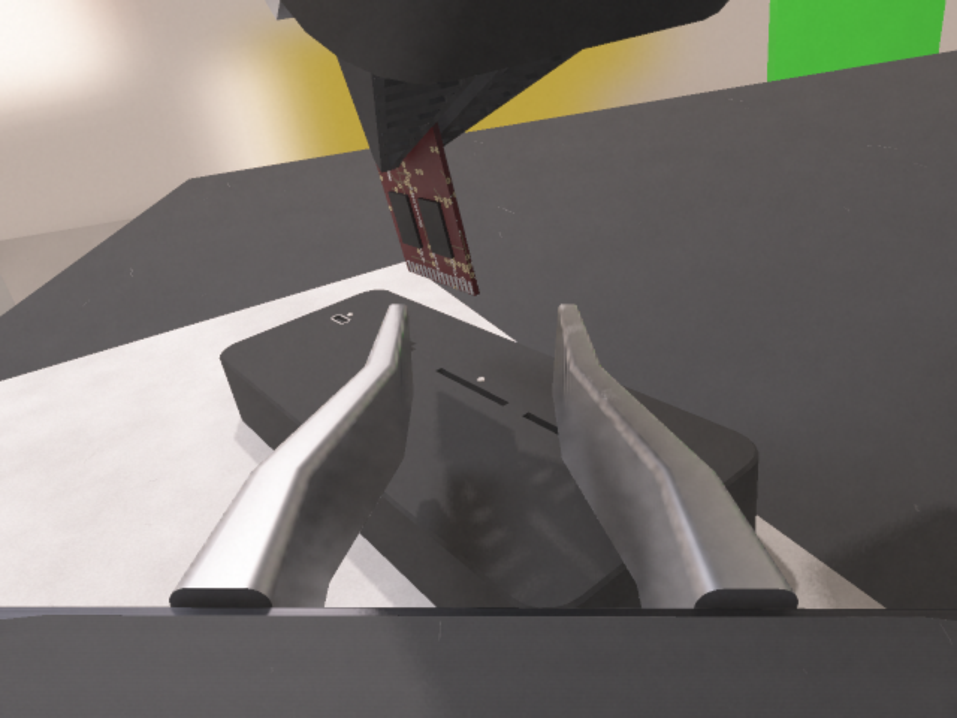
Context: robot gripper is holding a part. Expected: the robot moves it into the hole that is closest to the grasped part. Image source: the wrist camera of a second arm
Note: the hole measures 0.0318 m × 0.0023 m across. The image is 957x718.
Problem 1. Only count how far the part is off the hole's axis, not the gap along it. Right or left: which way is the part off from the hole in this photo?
It's off to the left.
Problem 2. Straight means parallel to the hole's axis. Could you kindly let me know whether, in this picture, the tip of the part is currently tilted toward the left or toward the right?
The tip is tilted toward the right.
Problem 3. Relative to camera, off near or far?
Far
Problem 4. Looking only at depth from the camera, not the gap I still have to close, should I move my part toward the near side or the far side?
Toward the near side.
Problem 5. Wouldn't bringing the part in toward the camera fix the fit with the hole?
Yes
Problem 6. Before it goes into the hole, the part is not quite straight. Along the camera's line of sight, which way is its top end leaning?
Toward the camera
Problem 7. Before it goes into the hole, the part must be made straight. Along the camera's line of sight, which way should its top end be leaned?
Away from the camera
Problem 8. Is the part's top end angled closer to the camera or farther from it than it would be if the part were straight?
It's angled closer to the camera.
